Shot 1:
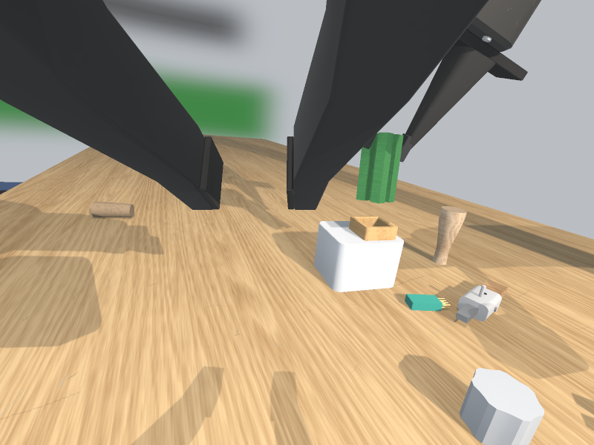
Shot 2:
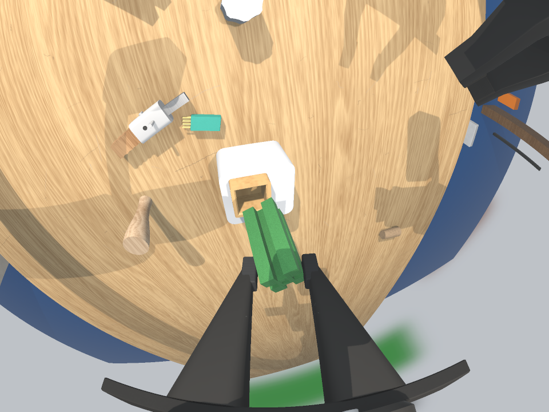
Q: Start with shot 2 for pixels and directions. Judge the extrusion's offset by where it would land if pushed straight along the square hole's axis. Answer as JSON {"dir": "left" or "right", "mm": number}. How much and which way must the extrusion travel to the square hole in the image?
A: {"dir": "left", "mm": 5}
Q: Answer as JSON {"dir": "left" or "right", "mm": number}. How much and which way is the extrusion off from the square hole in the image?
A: {"dir": "right", "mm": 5}
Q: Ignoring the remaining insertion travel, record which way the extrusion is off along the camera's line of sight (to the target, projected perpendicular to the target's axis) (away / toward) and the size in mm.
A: Toward, 2 mm
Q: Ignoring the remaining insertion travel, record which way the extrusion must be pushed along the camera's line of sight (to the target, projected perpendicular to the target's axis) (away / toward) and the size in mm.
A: Away, 2 mm
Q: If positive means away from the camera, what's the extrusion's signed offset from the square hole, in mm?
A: -2 mm
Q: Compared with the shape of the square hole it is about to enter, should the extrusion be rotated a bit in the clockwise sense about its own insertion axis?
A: Yes
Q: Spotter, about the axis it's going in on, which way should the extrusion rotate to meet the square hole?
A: Clockwise
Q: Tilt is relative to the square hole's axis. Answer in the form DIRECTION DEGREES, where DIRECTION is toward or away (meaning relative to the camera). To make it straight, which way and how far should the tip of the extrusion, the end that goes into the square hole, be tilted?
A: away 6
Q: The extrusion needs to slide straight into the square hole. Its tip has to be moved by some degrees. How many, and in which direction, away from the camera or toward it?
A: 6 degrees, away from the camera.
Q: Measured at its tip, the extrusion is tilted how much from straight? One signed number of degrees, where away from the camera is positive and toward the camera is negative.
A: -6°
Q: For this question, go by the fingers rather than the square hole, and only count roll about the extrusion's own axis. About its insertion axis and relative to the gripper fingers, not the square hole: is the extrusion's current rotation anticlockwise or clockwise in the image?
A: anticlockwise
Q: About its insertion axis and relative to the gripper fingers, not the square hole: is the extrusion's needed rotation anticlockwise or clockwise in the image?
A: clockwise
